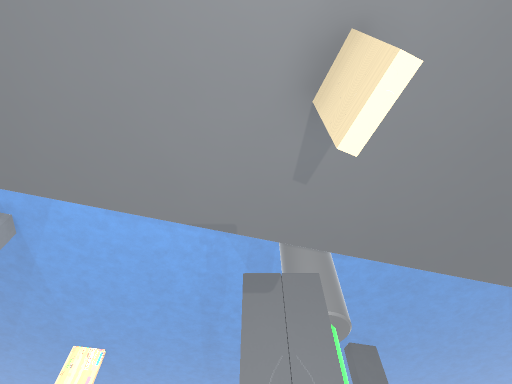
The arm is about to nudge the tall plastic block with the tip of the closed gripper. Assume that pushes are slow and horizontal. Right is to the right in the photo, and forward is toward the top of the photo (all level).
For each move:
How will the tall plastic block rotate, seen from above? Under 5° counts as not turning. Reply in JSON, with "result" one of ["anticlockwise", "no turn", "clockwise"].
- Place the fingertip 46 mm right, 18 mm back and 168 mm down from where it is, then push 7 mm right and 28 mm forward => {"result": "no turn"}
